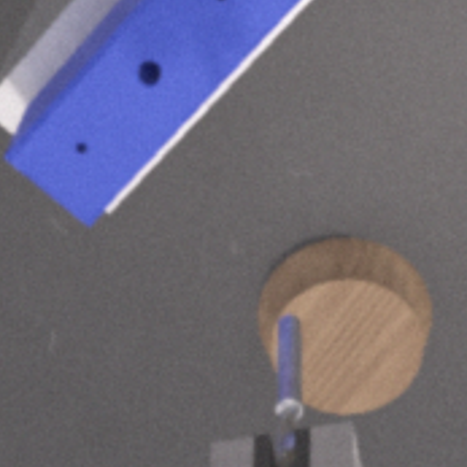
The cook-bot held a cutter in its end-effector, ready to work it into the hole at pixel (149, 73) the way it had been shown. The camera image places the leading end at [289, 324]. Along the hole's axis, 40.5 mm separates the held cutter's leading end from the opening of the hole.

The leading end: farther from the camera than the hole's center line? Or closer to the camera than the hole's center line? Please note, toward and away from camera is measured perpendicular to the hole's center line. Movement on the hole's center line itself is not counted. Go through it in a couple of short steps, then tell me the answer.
Leading end at [289, 324], hole at [149, 73]
Gap along the axis ≈ 40.5 mm
Pushed straight in, it lands at [289, 203]
Its miss has a component of 112.9 px farther from the camera
Scale that way ≈ 6.28 px/mm
Offset = 112.9 / 6.28 = 18.0 mm
=> Farther
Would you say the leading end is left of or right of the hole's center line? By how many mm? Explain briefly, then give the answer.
Leading end at [289, 324], hole at [149, 73]
Gap along the axis ≈ 40.5 mm
Pushed straight in, it lands at [289, 203]
Its miss has a component of 153.9 px right
Scale that way ≈ 6.62 px/mm
Offset = 153.9 / 6.62 = 23.2 mm
=> Right, 23.2 mm
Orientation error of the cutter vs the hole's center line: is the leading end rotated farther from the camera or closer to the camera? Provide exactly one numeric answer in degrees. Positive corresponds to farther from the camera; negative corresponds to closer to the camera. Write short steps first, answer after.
Leading end at [289, 324]
30 mm back along its center line: [289, 445]
If it were straight, that would be at [289, 445]
The difference has a component of 0.0 px farther from the camera
At about 7.43 px/mm, that's 0.0 / 7.43 = 0.0 mm
Its rear end leans asin(0.0 / 30) = 0° that way
=> 0
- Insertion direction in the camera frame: [0.03, -0.51, 0.86]
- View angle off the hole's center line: 19°
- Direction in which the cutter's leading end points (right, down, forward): [0.03, -0.51, 0.86]
